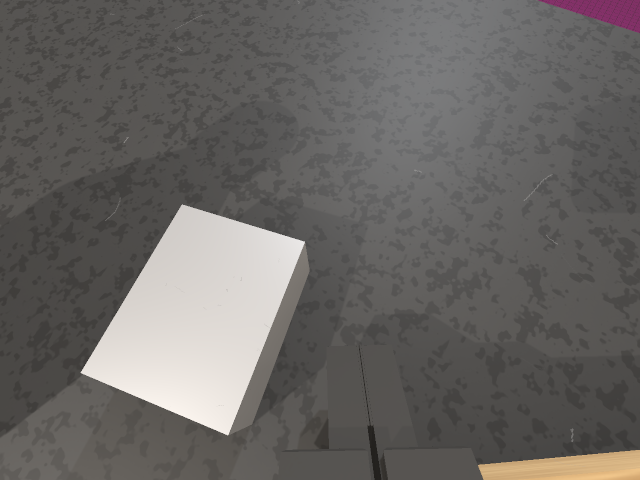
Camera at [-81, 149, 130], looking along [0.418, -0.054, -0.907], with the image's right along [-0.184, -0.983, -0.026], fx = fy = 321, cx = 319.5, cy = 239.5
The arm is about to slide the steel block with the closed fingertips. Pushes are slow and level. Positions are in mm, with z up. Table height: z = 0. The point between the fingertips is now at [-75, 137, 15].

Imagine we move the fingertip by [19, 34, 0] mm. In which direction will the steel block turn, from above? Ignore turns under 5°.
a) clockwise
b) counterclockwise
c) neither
c
